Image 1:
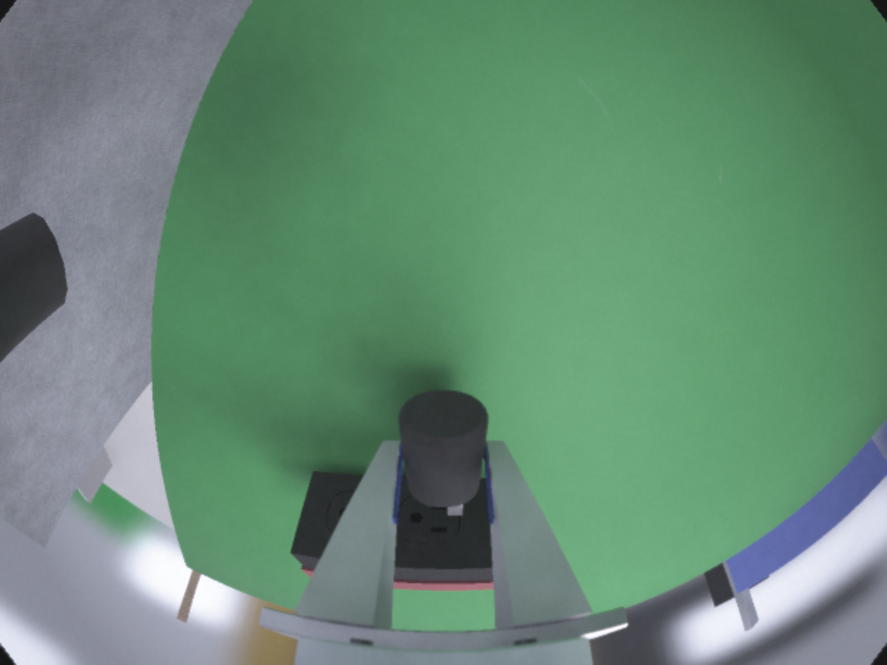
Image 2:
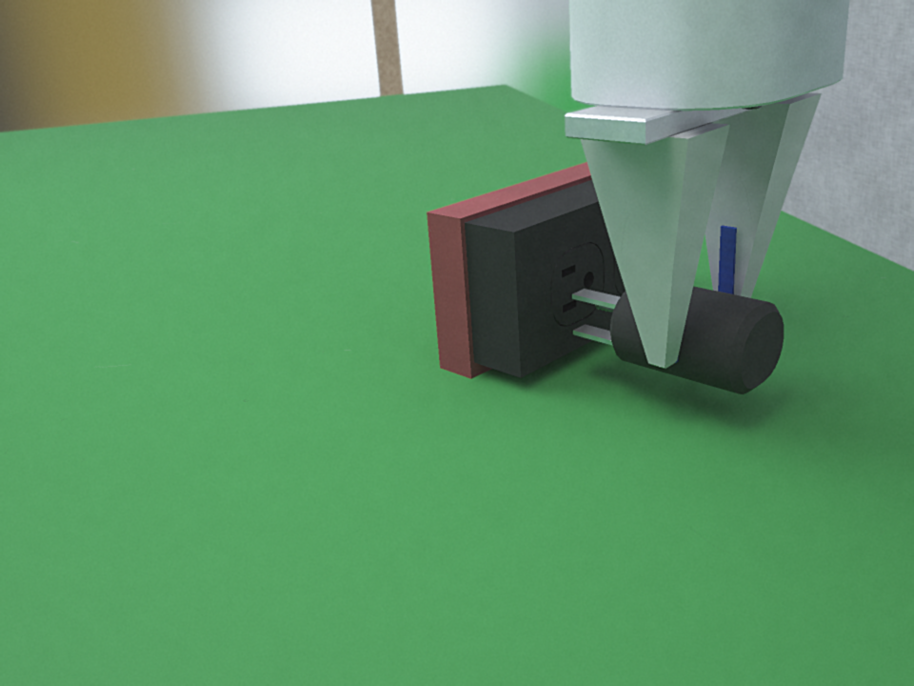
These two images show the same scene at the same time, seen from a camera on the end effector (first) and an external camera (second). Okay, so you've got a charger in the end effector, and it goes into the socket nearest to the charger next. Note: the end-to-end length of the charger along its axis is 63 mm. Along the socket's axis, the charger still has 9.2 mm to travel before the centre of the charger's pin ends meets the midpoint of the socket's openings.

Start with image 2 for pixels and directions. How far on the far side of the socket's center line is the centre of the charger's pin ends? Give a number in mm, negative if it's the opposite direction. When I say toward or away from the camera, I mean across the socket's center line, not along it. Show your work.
Image 2: tip at (587, 306), socket at (578, 284)
Image 1: tip at (443, 502), socket at (428, 518)
Let g be the gap along the axis, d the offset away from image 2's camera, and s the offset downward in image 2
s ≈ 6.6 mm
In image 2 it looks 4.6 mm out along the axis: 0.81 g + 0.58 d - 0.01 s = 4.6
In image 1 it looks 7.5 mm across the axis (right is positive): -0.86 d + 0.51 s = 7.5
Solving: g = 9.2 mm, d = -4.8 mm
=> -4.8
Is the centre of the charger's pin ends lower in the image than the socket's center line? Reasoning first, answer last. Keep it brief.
Tip at (587, 306), socket at (578, 284)
Gap along the axis ≈ 9.2 mm
Pushed straight in, it lands at (565, 301)
Its miss has a component of 19.4 px down in the image
Scale that way ≈ 2.92 px/mm
Offset = 19.4 / 2.92 = 6.6 mm
=> yes
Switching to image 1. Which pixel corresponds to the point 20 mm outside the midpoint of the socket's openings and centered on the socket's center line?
(426, 499)
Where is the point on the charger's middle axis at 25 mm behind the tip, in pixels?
(443, 474)
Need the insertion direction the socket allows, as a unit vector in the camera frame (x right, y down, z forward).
[0.00, 0.84, 0.55]
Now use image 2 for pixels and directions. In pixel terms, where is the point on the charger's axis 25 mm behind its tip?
(650, 322)
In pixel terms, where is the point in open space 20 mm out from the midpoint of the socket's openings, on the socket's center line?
(626, 295)
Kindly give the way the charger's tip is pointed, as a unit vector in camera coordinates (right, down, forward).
[-0.71, -0.23, 0.67]
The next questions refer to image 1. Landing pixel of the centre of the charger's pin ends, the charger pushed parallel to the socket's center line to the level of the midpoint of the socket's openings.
(443, 511)
